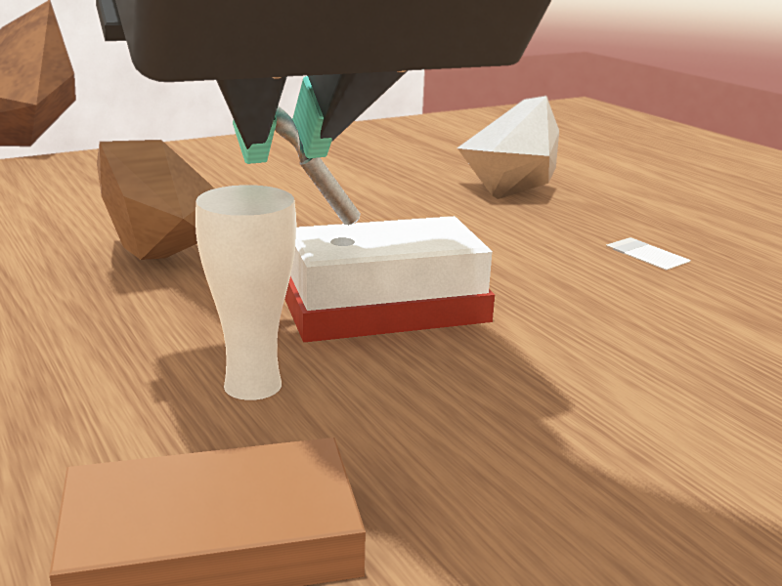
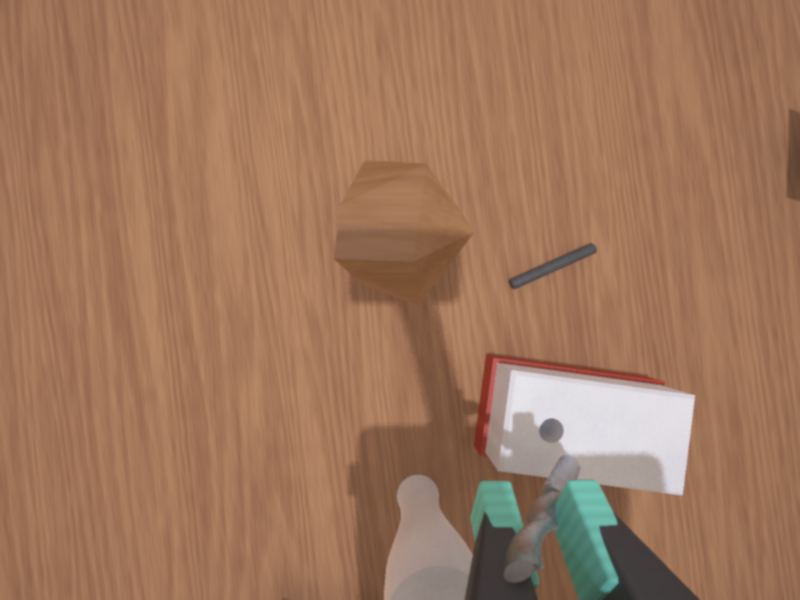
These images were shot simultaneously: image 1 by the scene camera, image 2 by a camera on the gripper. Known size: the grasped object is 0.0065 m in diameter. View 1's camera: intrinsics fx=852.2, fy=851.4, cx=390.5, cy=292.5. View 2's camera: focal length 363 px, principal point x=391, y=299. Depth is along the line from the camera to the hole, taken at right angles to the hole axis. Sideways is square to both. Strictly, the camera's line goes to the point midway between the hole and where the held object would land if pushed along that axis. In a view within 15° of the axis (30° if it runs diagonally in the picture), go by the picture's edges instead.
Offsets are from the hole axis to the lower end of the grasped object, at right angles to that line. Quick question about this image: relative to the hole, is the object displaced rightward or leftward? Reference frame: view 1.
It's displaced rightward.
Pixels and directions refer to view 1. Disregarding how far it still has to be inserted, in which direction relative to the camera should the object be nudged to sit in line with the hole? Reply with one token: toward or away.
away
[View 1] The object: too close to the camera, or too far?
Too close
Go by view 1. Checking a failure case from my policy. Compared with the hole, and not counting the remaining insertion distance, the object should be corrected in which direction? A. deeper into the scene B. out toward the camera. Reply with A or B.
A
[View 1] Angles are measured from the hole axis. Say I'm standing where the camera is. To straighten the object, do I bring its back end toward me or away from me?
Away
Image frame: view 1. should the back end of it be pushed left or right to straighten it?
right
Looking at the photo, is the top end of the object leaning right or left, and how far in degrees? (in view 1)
Left, 33°
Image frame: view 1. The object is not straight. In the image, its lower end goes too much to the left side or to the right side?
right
